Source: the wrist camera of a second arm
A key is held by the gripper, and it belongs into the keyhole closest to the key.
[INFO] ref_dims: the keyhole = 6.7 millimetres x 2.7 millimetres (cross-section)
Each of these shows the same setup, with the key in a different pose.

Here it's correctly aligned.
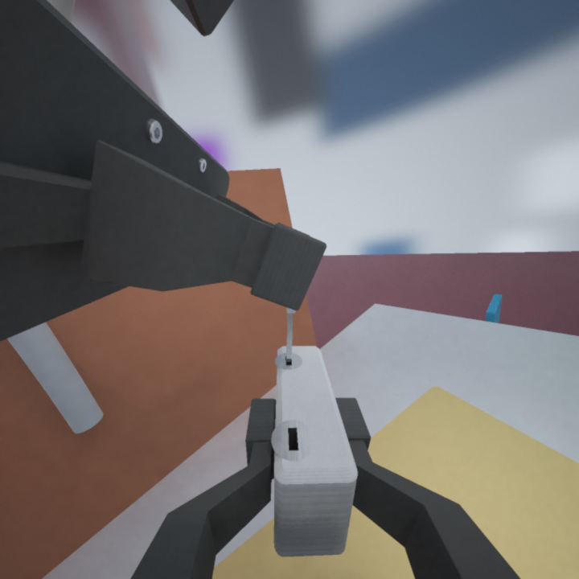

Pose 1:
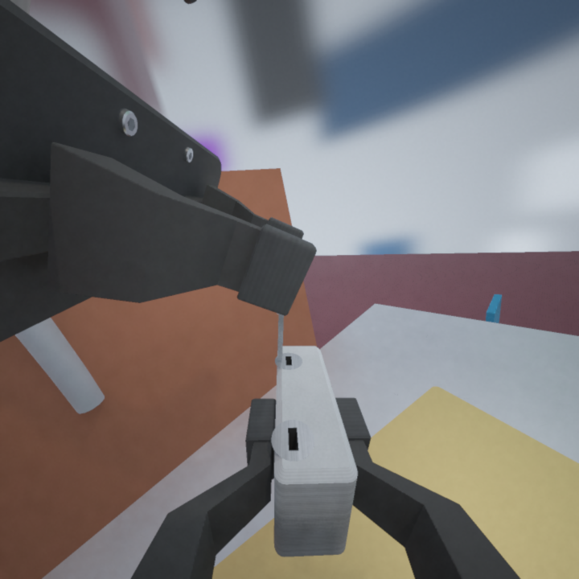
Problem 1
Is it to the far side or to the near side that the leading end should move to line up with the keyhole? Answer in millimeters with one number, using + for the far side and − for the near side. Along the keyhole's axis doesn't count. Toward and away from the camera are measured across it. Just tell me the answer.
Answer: -0.1

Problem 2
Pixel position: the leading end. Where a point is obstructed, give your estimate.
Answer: [279, 358]

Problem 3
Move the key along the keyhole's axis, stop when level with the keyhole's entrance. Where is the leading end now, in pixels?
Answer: [279, 360]

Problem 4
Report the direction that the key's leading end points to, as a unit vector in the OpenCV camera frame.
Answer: [-0.04, 0.93, 0.36]

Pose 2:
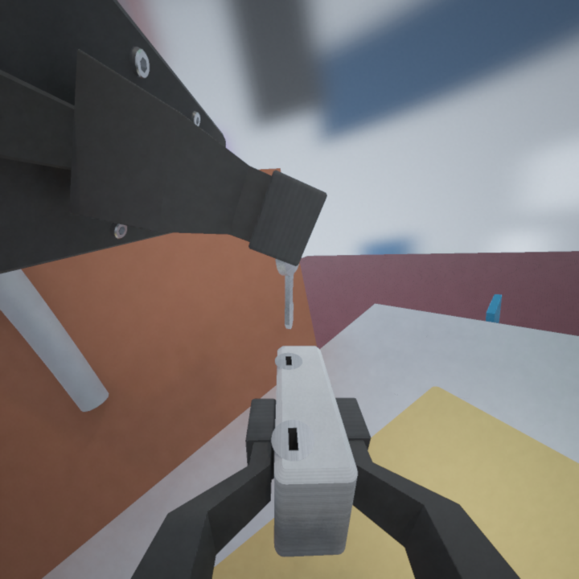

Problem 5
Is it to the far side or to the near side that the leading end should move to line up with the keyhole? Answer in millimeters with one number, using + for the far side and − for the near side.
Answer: -3.2

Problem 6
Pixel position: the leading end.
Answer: [289, 327]

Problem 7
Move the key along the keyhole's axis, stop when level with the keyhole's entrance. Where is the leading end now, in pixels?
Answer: [288, 356]

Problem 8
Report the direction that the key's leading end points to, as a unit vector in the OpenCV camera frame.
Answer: [-0.02, 0.94, 0.34]
